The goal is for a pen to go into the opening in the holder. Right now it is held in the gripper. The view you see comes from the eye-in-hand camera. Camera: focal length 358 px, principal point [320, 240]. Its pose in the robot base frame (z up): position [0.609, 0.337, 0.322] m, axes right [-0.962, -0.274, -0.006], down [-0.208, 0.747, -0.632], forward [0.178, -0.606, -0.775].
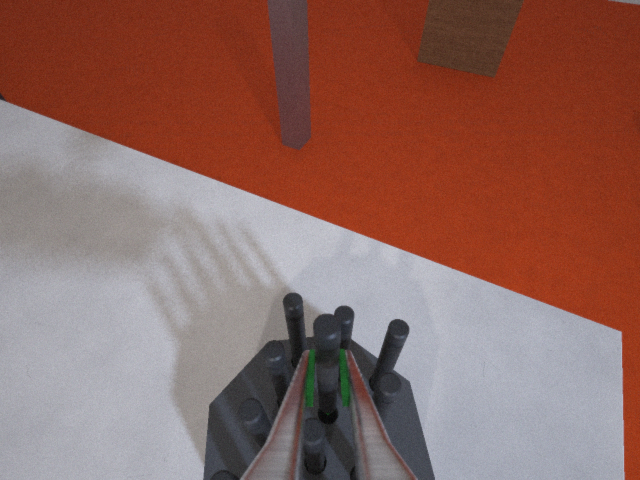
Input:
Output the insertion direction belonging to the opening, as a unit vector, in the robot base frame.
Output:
[0.00, 0.00, -1.00]
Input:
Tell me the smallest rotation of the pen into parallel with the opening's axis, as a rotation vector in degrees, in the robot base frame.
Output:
[0, -1, 0]
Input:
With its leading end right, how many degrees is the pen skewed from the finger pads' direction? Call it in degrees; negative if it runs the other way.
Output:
0
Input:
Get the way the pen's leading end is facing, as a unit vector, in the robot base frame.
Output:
[-0.01, 0.00, -1.00]
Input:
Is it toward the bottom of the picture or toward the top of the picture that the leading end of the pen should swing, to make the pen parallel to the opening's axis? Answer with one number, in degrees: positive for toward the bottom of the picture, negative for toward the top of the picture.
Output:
0
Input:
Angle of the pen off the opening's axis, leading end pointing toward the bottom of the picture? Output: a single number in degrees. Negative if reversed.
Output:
0
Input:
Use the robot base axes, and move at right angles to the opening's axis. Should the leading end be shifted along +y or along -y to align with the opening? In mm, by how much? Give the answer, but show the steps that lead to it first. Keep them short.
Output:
Move right ≈ 0.0 mm, along [-0.96, -0.27, 0.00]
Move toward the bottom of the picture ≈ -0.5 mm, along [-0.27, 0.96, 0.00]
y: 0.0 × -0.27 + -0.5 × 0.96 = -0.5 mm
Answer: 0.5 mm -y
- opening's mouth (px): [327, 413]
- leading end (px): [327, 414]
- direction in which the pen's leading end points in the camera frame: [0.02, 0.63, 0.77]
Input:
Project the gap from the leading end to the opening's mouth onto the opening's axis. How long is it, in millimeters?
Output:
Hard to tell when looking along the axis: roughly 0 to 6 mm. A side view would help.
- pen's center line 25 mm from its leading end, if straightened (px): [328, 403]
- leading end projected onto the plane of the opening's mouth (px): [327, 414]
